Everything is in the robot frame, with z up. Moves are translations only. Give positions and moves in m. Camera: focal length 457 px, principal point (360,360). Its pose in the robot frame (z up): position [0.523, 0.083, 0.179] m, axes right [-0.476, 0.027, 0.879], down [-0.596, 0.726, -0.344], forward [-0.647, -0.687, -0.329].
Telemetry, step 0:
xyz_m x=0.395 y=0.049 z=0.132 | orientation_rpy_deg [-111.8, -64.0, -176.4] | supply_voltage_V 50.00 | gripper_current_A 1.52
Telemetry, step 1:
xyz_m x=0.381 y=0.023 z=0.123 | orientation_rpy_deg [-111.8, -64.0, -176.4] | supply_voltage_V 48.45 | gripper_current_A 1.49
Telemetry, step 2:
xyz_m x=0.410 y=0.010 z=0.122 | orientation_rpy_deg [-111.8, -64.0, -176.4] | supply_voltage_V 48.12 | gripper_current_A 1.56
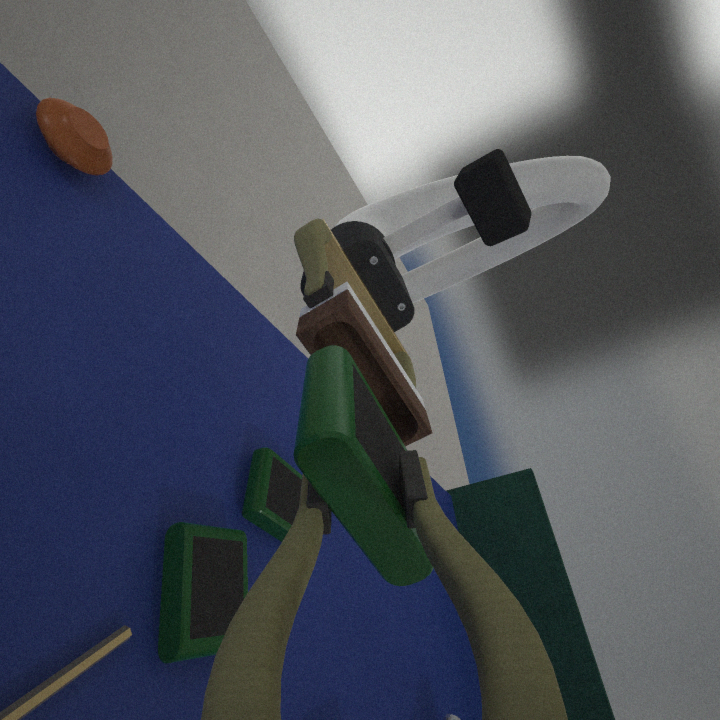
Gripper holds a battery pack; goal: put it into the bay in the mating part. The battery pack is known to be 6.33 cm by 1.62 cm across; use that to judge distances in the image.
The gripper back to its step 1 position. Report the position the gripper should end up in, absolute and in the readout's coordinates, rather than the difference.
x=0.381 y=0.023 z=0.123

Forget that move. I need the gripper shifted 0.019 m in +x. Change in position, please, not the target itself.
x=0.019 y=0.000 z=0.000
